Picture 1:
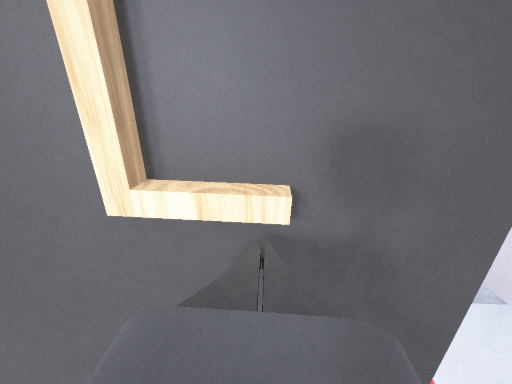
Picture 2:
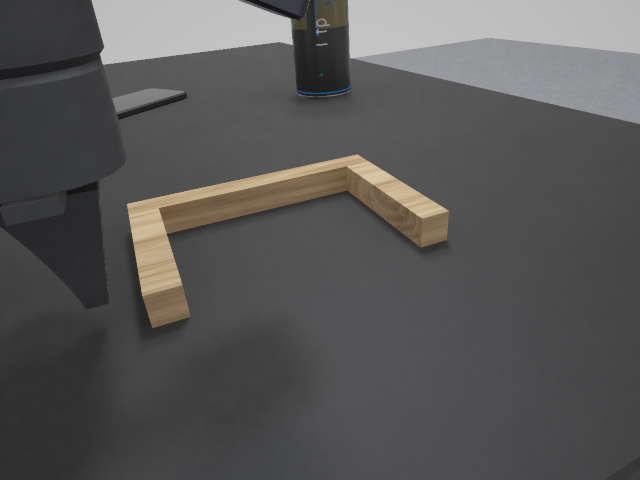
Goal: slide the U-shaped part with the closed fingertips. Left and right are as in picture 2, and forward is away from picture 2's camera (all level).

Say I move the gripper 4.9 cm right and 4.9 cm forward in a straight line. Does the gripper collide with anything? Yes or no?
Yes
